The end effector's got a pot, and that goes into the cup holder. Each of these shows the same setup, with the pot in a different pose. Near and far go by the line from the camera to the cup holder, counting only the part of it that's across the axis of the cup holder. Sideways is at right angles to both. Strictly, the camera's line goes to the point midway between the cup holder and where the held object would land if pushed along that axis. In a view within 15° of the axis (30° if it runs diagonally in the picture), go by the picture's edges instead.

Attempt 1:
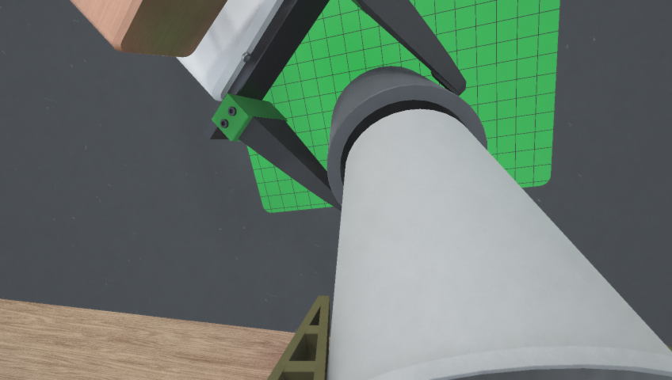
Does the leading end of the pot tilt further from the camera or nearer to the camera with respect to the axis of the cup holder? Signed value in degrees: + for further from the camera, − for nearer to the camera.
-7.0
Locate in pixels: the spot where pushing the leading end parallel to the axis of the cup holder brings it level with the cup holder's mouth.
[407, 167]

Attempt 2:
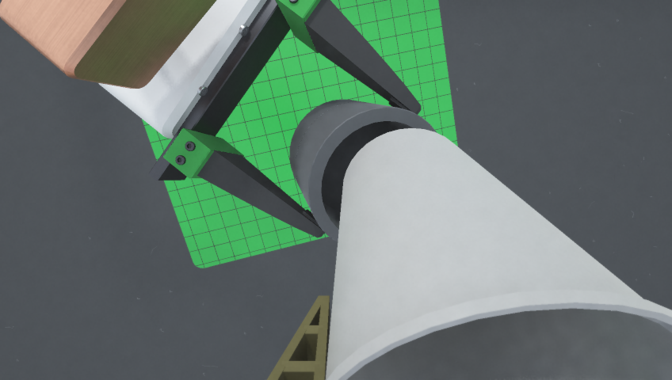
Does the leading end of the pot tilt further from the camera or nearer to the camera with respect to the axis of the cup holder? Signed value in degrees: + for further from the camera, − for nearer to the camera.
8.1
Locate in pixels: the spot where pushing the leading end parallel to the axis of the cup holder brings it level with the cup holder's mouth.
[395, 183]

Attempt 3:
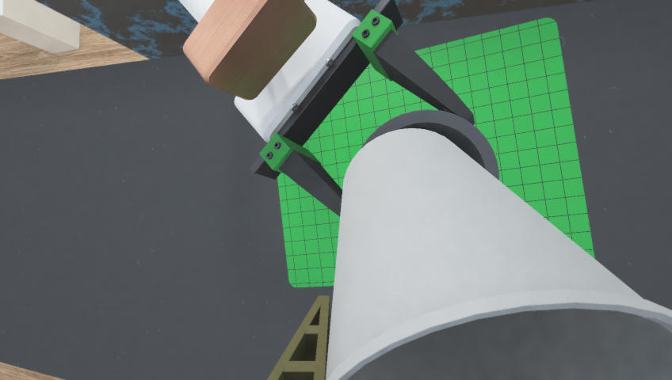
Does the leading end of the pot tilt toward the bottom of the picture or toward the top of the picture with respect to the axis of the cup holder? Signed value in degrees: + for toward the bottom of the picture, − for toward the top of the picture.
-19.7
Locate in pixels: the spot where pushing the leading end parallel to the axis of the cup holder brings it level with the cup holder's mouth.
[402, 185]

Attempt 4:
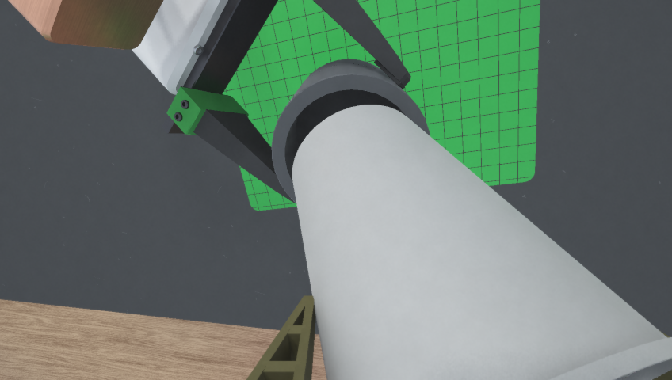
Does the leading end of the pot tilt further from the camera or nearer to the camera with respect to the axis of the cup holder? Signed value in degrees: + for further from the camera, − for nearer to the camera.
-13.0
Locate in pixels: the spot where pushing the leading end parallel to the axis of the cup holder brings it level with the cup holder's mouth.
[358, 160]

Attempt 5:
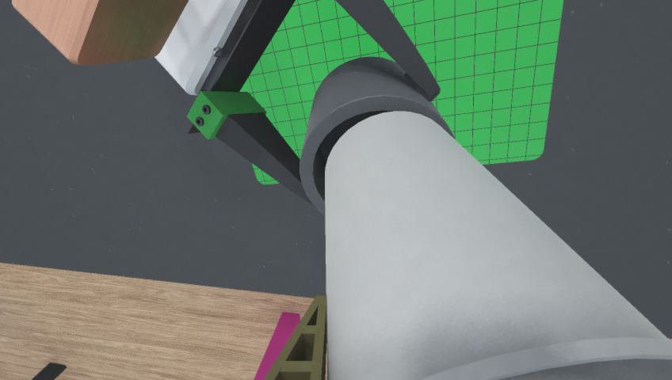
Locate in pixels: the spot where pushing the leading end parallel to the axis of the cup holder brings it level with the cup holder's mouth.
[388, 168]
